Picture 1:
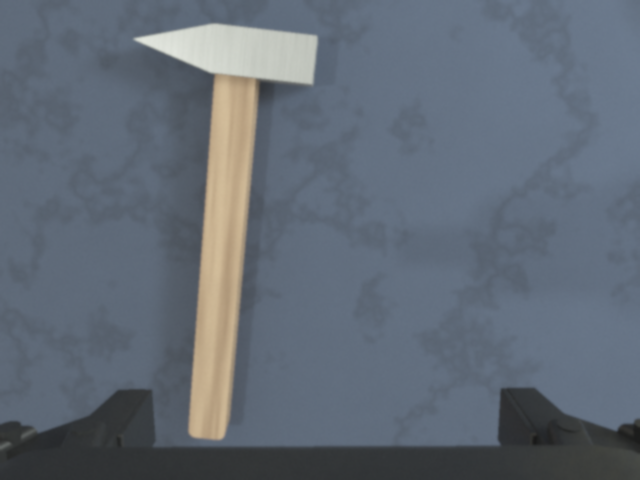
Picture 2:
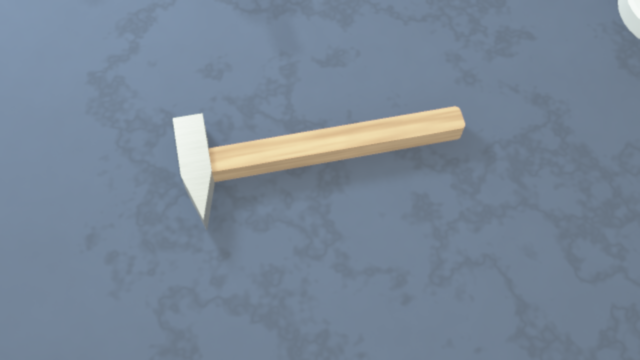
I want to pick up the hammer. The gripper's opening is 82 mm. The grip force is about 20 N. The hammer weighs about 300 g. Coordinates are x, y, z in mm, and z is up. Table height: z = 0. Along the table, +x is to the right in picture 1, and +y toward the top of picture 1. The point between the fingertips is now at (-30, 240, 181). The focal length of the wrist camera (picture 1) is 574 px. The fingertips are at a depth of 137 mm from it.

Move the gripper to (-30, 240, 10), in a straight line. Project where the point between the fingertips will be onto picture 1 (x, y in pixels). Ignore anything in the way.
(325, 255)

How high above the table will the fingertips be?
10 mm

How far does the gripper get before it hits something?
About 165 mm
